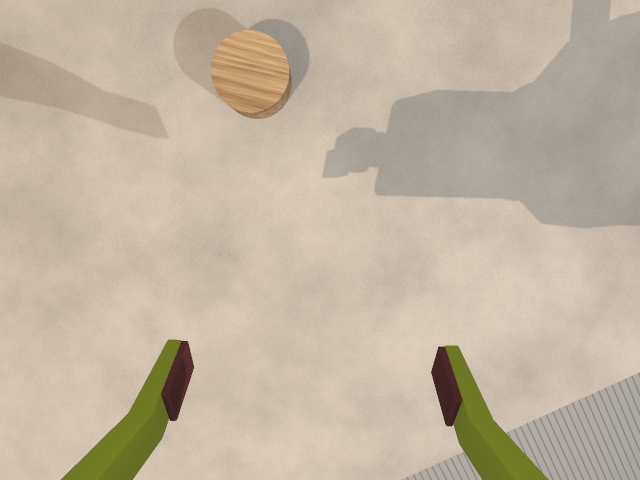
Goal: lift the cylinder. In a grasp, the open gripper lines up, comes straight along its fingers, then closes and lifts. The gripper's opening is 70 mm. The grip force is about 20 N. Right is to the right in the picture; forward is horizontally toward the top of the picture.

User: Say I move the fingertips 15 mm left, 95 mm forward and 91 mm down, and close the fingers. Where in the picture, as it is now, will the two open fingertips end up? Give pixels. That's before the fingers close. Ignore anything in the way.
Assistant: (210, 84) and (356, 88)

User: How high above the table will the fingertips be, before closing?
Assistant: 11 mm

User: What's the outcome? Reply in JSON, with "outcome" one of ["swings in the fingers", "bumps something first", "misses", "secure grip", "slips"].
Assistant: {"outcome": "secure grip"}

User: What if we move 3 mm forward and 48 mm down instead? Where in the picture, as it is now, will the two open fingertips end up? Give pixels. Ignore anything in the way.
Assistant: (229, 293) and (399, 297)

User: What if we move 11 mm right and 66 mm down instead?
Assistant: (263, 289) and (416, 292)

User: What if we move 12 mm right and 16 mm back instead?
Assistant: (236, 403) and (473, 408)
